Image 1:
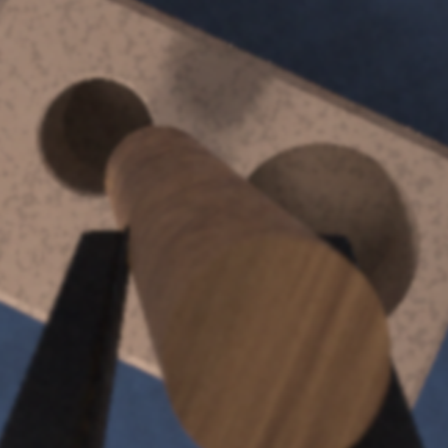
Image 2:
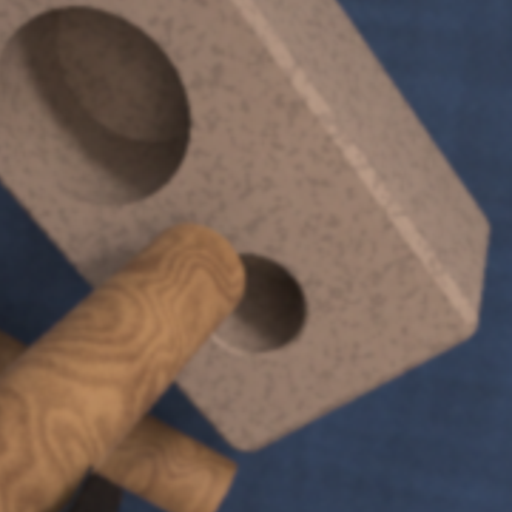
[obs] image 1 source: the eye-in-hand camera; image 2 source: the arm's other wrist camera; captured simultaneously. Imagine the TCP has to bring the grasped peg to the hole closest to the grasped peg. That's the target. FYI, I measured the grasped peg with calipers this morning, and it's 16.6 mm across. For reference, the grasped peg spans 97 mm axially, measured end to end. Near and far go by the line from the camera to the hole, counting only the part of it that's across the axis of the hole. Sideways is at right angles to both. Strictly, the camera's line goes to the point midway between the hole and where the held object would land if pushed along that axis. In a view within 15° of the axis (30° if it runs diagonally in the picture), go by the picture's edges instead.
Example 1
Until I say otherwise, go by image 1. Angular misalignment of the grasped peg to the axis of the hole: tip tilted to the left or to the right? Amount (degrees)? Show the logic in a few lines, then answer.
Tip at [159, 179]
50 mm back along its center line: [198, 236]
If it were straight, that would be at [136, 235]
The difference has a component of 61.4 px to the right
At about 8.93 px/mm, that's 61.4 / 8.93 = 6.9 mm
Its back end leans asin(6.9 / 50) = 8° that way, so its tip points to the left
=> left, 8 degrees
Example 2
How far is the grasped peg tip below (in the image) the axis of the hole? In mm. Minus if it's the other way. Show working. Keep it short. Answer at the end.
Tip at [159, 179], hole at [97, 135]
Gap along the axis ≈ 8.9 mm
Pushed straight in, it lands at [162, 172]
Its miss has a component of 36.6 px toward the bottom of the picture
Scale that way ≈ 6.2 px/mm
Offset = 36.6 / 6.2 = 5.9 mm
=> 5.9
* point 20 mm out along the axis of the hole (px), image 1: [82, 147]
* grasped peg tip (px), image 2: [195, 273]
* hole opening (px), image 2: [250, 306]
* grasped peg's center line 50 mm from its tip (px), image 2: [43, 427]
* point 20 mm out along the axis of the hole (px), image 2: [222, 368]
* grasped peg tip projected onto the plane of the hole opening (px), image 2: [209, 248]
